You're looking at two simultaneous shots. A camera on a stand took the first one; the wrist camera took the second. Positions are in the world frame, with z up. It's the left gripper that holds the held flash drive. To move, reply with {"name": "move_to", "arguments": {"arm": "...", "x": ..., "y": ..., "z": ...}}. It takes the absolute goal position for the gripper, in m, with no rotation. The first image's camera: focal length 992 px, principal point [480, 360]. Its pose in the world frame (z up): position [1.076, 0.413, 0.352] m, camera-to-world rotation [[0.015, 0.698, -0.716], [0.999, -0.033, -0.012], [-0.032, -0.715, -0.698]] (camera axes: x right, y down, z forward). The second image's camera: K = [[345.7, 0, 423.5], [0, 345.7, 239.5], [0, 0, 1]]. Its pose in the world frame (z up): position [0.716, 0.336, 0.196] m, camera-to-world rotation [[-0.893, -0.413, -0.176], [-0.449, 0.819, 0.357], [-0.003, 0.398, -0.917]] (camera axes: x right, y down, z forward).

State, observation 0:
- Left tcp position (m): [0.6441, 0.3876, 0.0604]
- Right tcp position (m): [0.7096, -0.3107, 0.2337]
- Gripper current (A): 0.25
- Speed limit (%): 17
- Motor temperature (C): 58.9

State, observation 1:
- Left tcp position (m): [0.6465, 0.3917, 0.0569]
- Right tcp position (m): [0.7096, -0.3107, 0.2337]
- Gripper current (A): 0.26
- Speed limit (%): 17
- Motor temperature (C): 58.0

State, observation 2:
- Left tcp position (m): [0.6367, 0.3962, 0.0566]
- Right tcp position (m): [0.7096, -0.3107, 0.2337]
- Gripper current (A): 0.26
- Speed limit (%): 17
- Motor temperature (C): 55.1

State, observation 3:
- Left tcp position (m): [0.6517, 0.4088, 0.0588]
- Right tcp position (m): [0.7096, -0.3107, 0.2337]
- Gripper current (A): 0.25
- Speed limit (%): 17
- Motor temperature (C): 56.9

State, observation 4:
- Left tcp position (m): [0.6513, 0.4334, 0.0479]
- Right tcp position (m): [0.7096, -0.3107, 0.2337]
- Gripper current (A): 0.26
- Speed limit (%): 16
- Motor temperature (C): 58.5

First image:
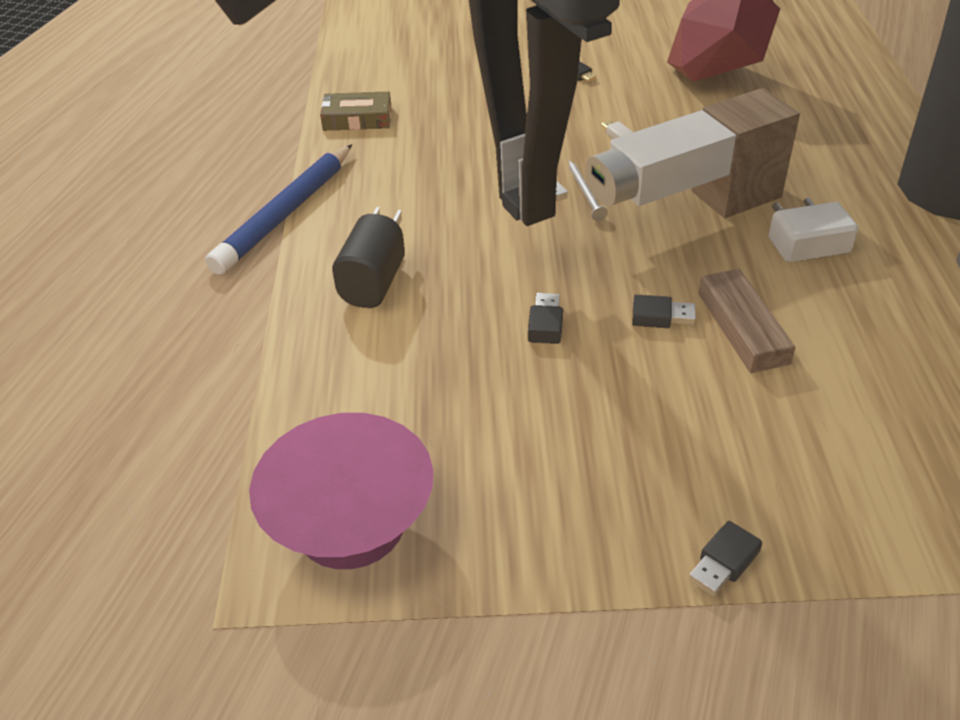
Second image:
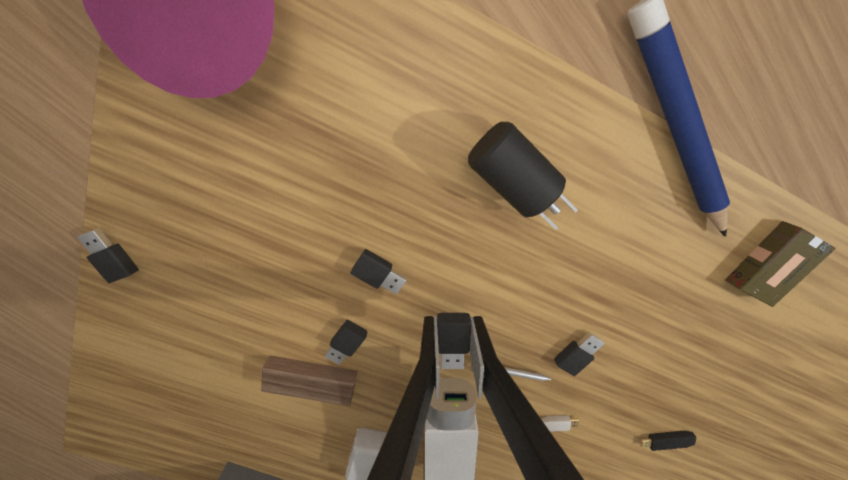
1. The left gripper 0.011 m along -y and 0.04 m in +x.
{"name": "move_to", "arguments": {"arm": "left", "x": 0.6913, "y": 0.4224, "z": 0.0479}}
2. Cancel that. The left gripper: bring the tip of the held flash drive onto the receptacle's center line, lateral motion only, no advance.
{"name": "move_to", "arguments": {"arm": "left", "x": 0.6487, "y": 0.4321, "z": 0.0465}}
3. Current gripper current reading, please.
0.26 A
